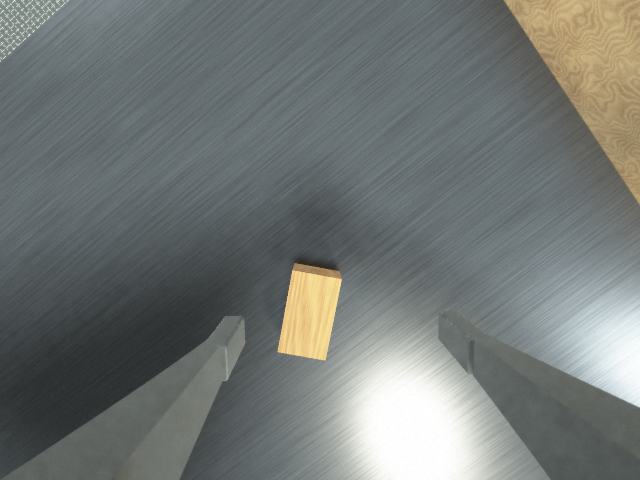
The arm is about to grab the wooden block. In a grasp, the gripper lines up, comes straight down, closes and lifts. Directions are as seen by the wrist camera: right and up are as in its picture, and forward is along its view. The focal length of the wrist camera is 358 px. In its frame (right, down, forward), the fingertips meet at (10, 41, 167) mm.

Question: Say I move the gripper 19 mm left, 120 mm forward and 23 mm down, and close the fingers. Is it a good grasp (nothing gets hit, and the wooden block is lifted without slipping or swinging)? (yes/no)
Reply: yes

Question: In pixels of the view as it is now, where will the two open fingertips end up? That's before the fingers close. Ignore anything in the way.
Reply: (252, 320) and (365, 318)

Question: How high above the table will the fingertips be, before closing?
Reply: 11 mm

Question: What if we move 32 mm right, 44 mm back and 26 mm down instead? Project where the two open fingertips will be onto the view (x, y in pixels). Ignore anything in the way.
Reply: (310, 438) and (573, 431)

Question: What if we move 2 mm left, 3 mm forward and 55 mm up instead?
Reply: (242, 212) and (432, 208)
